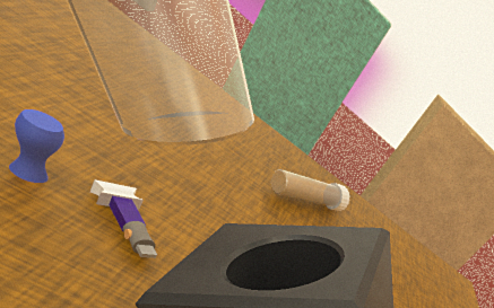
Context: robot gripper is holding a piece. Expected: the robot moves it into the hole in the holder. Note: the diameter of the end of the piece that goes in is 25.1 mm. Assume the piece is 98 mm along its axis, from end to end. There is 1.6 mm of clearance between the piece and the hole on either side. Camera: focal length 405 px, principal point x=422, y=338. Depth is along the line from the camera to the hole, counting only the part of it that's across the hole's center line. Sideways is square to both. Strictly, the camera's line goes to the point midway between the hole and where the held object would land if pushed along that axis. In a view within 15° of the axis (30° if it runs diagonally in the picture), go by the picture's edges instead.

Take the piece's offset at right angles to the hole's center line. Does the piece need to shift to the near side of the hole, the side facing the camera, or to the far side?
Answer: near
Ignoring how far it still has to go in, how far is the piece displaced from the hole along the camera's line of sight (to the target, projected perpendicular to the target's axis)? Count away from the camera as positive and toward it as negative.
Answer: +6 mm
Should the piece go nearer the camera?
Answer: Yes
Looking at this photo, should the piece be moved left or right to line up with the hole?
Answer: It should be moved right.
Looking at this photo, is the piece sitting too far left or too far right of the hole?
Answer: It's sitting too far left.
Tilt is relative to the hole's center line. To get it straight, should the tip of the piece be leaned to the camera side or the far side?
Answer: Lean it 6° to the camera side.
